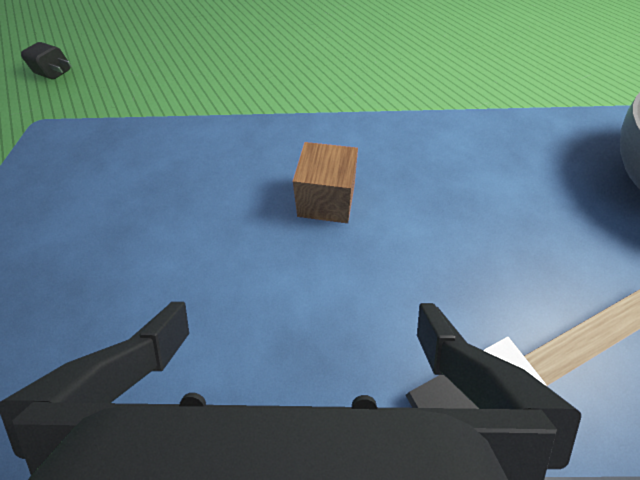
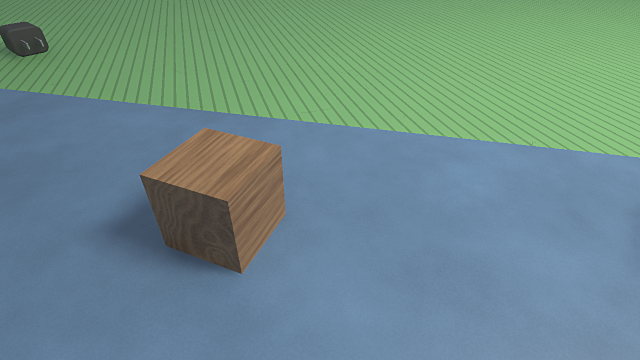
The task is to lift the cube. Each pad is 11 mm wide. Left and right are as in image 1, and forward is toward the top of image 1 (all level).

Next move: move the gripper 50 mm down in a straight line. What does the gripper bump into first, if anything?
Nothing
